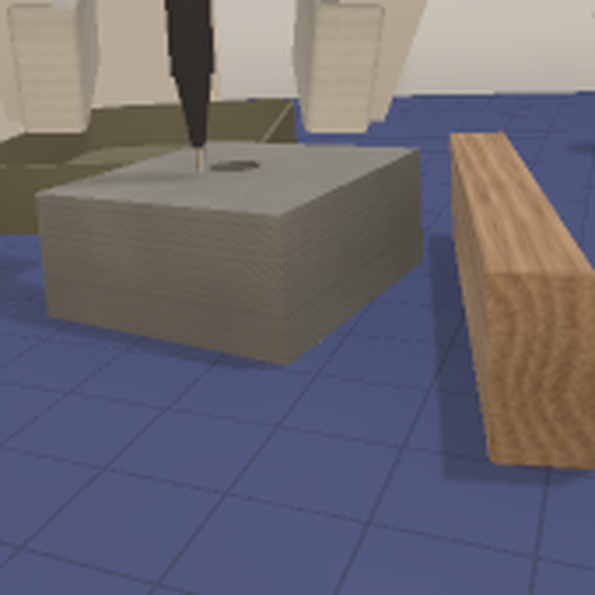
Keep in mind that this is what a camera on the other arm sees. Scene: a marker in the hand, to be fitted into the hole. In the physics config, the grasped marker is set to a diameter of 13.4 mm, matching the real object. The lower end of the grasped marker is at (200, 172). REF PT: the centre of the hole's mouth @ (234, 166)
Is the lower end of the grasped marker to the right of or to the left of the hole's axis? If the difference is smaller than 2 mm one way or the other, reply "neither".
left
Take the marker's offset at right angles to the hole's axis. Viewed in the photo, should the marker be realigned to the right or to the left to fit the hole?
Right
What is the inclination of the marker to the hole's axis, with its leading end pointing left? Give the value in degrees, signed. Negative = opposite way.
0
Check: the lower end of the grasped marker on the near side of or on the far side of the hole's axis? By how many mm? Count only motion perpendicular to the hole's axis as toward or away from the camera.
Can't tell exactly from this view: somewhere between 30 mm to the near side and 5 mm to the near side. I'd look again from closer, or from another side.
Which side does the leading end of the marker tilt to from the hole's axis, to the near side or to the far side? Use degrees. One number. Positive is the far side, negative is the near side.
0
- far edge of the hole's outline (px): (233, 161)
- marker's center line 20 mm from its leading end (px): (195, 105)
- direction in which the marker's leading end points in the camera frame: [0.07, 0.99, 0.16]
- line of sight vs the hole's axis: 79°
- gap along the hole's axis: 1 mm
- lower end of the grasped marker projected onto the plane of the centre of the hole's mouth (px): (200, 176)
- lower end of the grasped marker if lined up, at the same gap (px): (234, 161)
